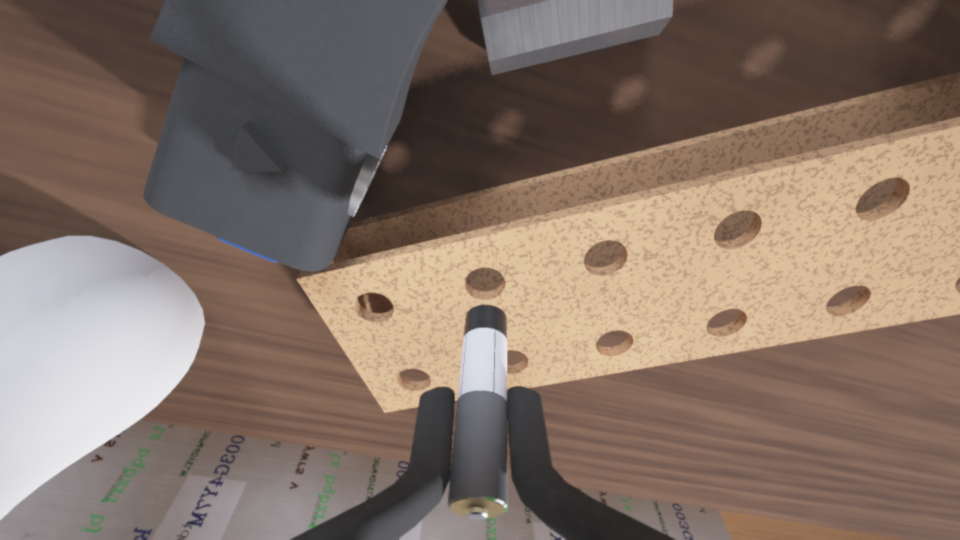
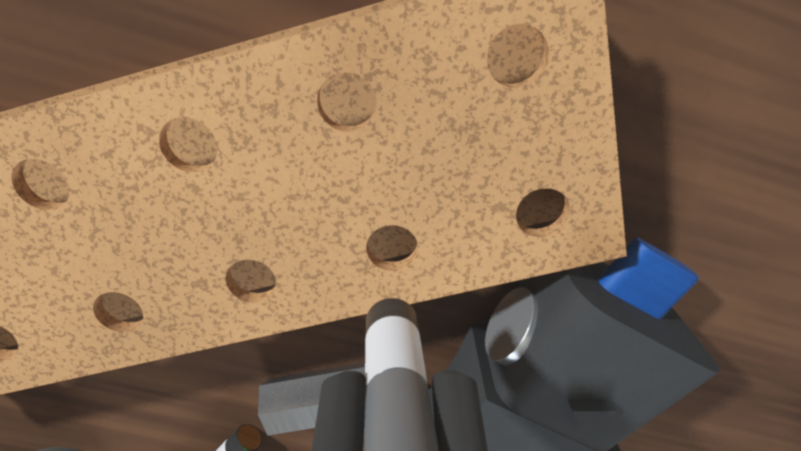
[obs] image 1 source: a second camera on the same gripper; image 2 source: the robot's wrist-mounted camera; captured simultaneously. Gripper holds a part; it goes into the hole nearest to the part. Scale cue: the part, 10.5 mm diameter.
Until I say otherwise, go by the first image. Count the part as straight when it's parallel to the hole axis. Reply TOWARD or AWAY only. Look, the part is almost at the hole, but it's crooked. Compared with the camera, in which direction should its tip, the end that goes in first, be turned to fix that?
AWAY
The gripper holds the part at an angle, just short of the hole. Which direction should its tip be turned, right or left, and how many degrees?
Left, 3 degrees
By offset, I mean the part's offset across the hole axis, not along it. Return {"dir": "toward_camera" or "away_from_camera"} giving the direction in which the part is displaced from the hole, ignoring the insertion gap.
{"dir": "toward_camera"}
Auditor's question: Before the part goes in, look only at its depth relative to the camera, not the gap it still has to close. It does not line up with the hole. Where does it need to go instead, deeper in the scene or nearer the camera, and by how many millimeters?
Deeper in the scene, 5.3 mm
